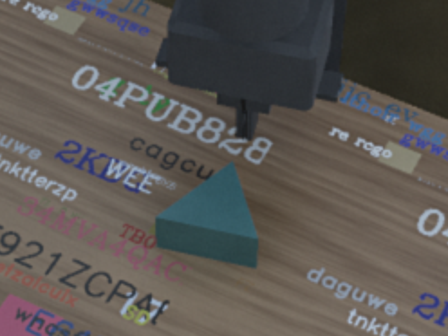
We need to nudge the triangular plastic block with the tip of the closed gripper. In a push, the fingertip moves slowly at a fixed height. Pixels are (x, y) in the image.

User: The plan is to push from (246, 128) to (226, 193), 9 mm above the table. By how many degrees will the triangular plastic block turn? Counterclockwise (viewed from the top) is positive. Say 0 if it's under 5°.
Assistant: 0
